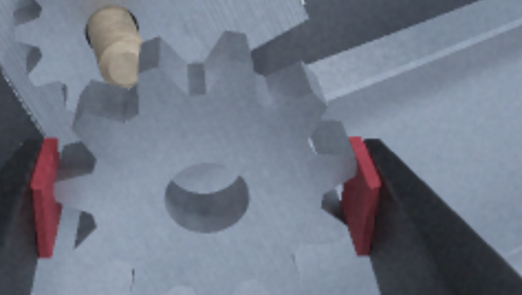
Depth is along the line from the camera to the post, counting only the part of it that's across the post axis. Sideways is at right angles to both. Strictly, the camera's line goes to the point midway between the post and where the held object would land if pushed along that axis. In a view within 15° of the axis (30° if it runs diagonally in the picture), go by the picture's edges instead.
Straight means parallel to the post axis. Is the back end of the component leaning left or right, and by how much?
Left, 11°
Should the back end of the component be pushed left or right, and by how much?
Right, 11°
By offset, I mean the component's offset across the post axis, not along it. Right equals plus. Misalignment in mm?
6.8 mm
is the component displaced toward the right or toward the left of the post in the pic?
toward the right
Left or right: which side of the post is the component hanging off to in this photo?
right
